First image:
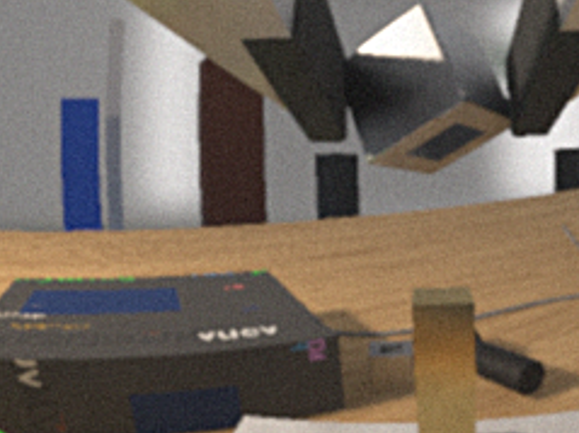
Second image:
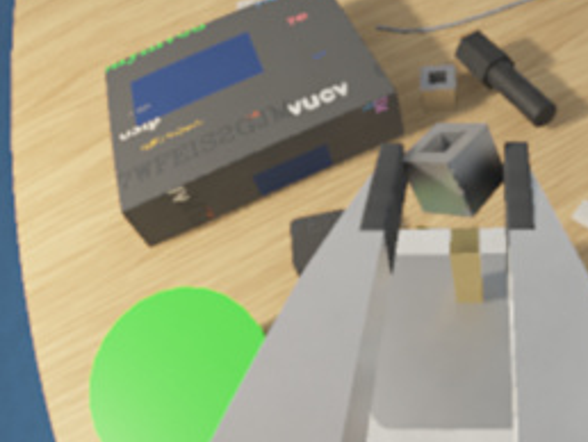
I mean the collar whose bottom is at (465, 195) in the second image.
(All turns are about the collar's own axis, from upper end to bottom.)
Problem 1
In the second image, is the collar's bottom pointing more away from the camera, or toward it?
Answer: away
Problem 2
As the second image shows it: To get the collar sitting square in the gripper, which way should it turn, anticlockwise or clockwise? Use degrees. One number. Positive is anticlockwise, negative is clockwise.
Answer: 34
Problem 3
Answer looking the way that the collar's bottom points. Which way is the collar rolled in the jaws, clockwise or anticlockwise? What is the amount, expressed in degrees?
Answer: clockwise, 34°
